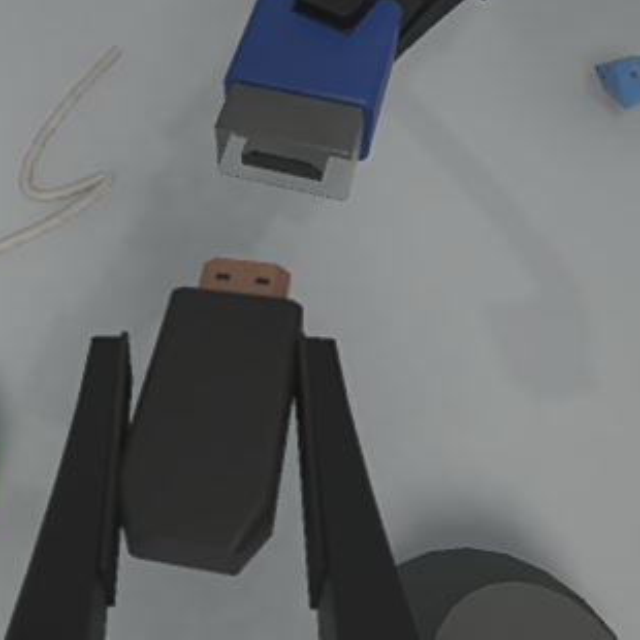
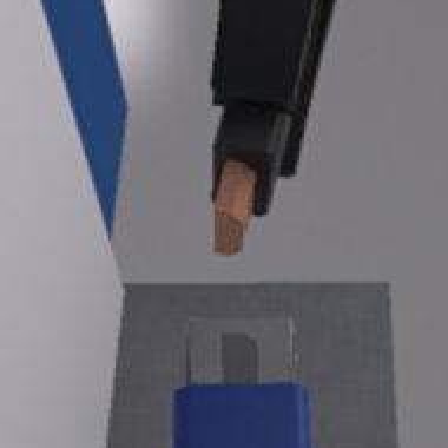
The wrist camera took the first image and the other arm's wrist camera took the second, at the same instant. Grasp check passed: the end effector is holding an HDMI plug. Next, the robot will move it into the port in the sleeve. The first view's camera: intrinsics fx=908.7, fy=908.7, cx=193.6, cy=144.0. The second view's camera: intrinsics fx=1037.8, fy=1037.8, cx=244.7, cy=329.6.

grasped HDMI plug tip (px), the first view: (247, 269)
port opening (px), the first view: (280, 164)
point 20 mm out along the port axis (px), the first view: (247, 262)
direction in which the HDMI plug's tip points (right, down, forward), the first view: [0.21, -0.61, 0.76]
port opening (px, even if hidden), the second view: (240, 357)
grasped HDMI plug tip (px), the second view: (227, 236)
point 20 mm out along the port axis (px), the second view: (238, 237)
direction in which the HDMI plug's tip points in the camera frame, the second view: [-0.22, 0.91, -0.35]
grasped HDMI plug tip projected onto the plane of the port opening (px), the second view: (228, 358)
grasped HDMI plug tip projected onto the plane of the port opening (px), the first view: (280, 170)
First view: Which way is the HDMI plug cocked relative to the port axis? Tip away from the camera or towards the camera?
away
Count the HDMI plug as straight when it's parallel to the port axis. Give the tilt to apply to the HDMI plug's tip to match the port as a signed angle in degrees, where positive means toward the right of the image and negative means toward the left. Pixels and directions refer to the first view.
+4°
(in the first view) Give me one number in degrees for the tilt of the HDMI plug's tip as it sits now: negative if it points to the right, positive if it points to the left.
+4°
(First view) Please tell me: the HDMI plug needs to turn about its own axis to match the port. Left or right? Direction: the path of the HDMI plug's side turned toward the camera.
right
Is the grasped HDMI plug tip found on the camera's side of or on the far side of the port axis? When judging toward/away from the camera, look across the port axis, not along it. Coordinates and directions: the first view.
far side
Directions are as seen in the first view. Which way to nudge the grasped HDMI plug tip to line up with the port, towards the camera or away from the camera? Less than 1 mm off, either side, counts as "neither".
towards
